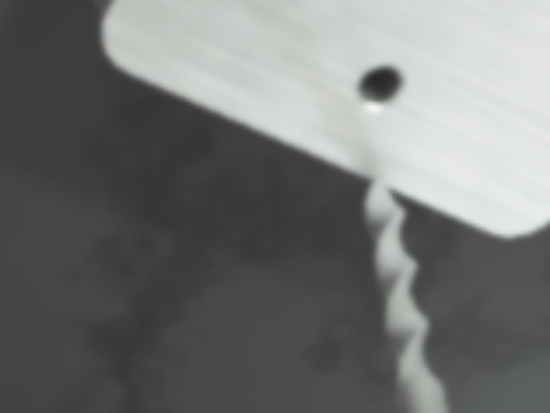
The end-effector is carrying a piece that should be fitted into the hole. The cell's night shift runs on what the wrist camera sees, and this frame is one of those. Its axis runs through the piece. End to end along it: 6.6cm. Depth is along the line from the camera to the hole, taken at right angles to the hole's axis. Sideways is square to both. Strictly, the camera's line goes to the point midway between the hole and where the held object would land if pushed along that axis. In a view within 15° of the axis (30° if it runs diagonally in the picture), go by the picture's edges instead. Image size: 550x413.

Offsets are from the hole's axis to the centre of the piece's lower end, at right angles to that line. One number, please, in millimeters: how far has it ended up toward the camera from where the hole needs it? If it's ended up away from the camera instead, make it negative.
-12 mm
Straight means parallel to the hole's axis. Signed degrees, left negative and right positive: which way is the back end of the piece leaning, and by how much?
-5°
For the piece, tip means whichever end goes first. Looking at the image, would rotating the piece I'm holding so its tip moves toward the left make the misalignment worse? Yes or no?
No
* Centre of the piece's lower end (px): [381, 196]
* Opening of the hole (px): [380, 87]
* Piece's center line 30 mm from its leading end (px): [412, 352]
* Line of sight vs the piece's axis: 32°
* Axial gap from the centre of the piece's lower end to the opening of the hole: 2 mm
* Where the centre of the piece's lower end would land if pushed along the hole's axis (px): [377, 186]
